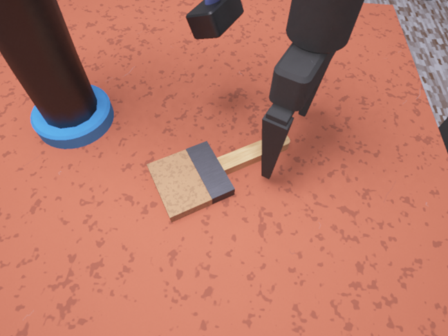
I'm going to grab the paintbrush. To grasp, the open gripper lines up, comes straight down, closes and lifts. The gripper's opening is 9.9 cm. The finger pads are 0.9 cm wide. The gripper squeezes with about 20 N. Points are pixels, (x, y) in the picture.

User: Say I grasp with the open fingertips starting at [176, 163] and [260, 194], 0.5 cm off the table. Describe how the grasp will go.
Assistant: A finger hits the paintbrush on the way in.
